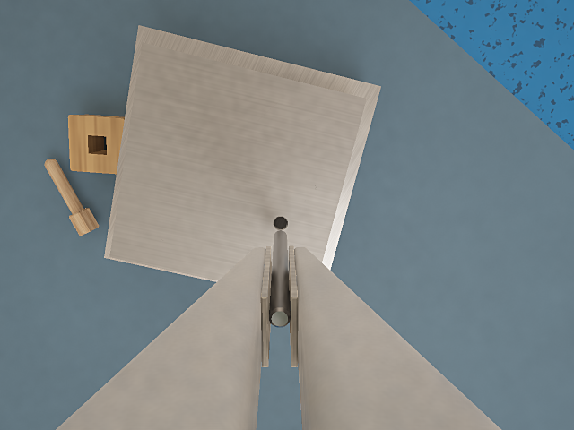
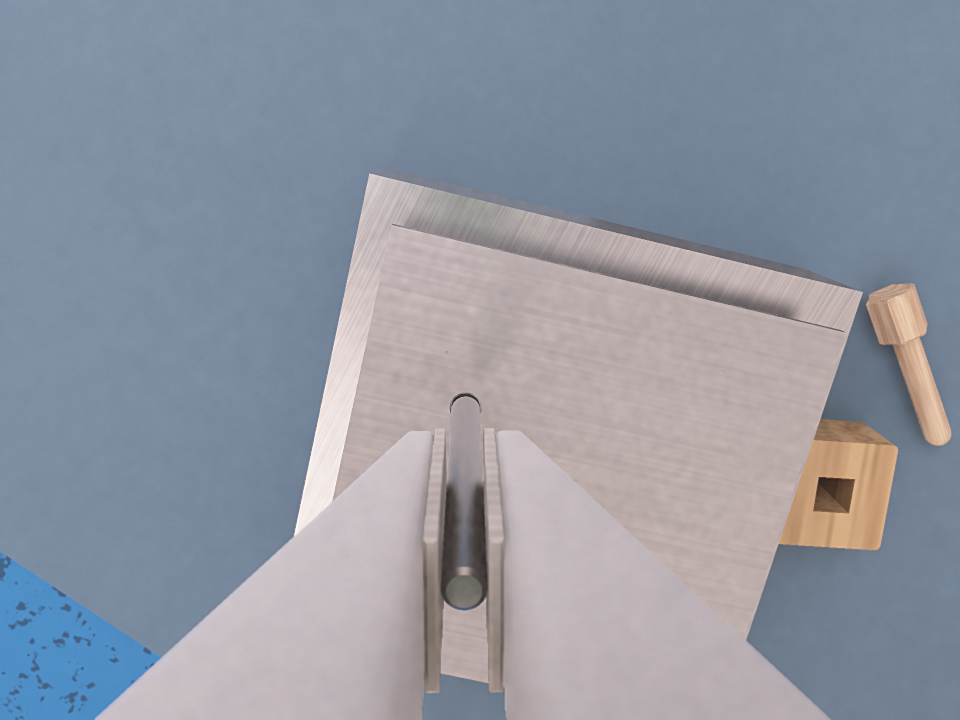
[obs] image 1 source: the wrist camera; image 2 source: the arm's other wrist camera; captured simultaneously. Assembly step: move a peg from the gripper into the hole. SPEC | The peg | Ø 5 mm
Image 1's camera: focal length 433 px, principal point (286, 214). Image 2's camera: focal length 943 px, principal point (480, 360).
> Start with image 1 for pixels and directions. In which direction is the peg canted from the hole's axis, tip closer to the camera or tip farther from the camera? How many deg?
0°

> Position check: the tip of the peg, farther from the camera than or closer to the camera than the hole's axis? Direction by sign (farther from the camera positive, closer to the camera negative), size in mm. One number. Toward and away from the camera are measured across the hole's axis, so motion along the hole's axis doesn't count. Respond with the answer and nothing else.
3
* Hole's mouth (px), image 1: (280, 223)
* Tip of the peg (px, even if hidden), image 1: (280, 236)
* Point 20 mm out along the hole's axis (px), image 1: (280, 237)
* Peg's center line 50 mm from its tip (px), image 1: (279, 289)
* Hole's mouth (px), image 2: (465, 407)
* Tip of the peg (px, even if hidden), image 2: (465, 409)
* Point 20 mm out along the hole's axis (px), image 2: (465, 442)
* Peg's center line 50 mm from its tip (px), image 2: (464, 526)
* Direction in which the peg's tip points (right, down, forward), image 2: [-0.01, -0.23, 0.97]
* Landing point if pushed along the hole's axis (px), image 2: (465, 394)
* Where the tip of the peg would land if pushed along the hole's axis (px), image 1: (280, 229)
